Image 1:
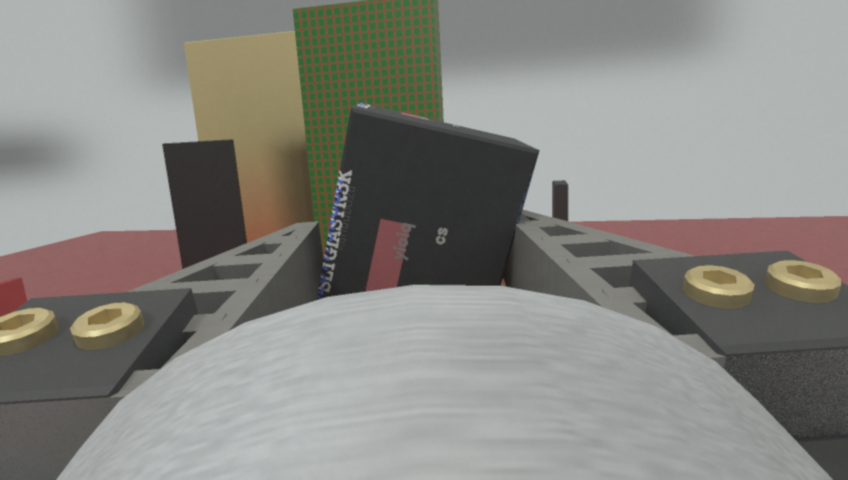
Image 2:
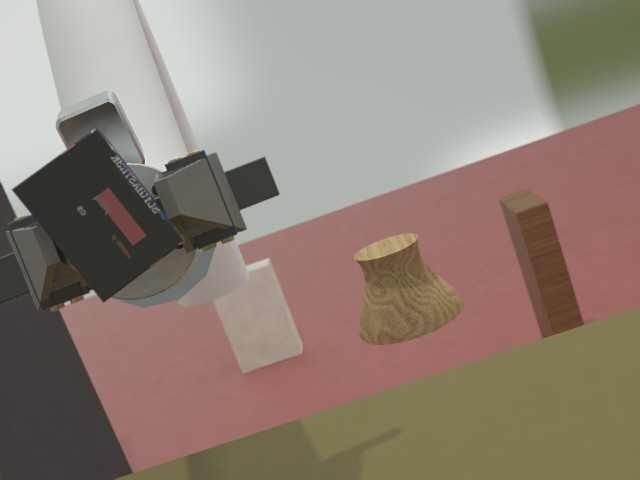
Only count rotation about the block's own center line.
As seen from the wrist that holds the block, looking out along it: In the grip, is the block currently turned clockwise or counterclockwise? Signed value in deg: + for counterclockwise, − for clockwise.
-16
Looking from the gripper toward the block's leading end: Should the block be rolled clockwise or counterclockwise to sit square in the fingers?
counterclockwise
